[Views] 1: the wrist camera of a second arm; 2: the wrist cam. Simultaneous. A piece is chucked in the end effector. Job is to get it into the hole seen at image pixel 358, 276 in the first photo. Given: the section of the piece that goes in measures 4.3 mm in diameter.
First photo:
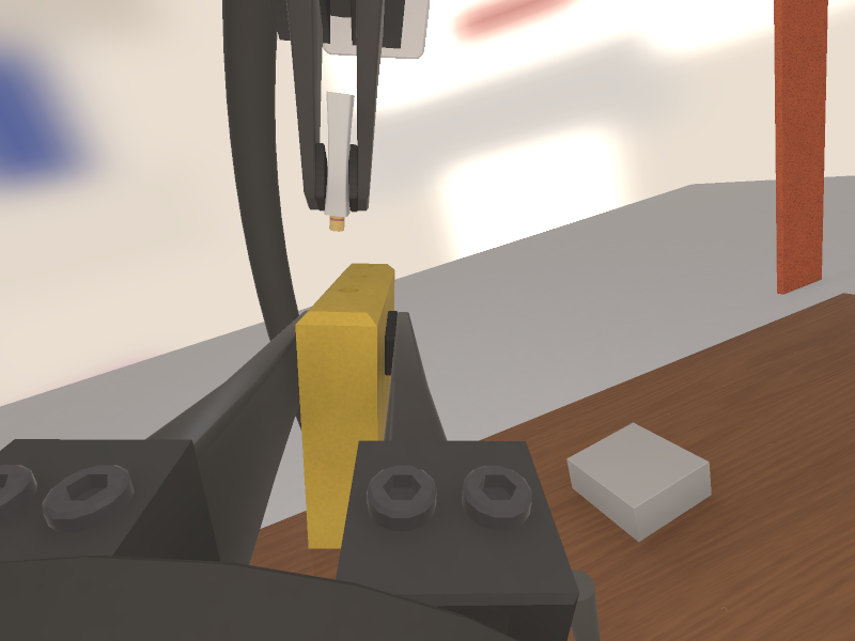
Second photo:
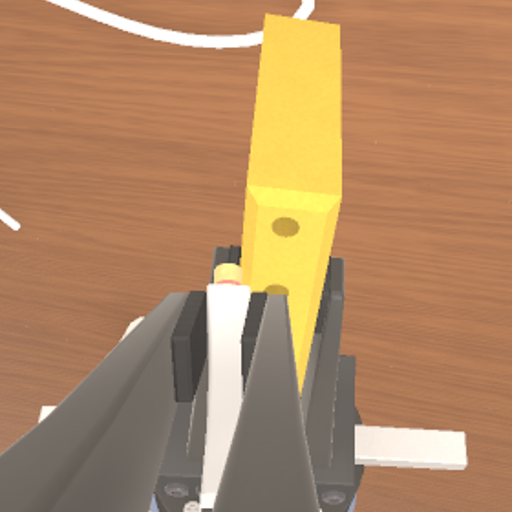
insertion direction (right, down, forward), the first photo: [-0.03, 0.96, 0.29]
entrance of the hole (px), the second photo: (276, 292)
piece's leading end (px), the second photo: (228, 270)
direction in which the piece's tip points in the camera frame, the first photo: [-0.11, 0.90, 0.41]
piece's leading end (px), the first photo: (336, 229)
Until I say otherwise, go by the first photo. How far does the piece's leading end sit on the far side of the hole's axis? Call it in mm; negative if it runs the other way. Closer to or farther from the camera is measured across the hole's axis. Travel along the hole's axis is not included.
+17.4
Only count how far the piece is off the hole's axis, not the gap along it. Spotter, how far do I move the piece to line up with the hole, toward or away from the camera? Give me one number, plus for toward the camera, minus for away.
+17.4 mm
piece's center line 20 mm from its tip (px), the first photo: (338, 157)
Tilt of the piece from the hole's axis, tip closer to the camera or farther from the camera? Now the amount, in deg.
9° farther
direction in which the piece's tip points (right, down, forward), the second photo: [-0.08, -0.86, 0.51]
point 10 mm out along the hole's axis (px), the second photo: (273, 337)
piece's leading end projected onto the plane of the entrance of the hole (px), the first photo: (337, 265)
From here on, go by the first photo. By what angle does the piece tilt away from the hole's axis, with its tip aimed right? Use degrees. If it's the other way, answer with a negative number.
-3
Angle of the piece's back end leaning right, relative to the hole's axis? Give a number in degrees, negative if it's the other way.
+3
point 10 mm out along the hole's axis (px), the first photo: (357, 238)
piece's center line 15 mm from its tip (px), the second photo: (227, 357)
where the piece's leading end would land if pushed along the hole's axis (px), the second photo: (234, 222)
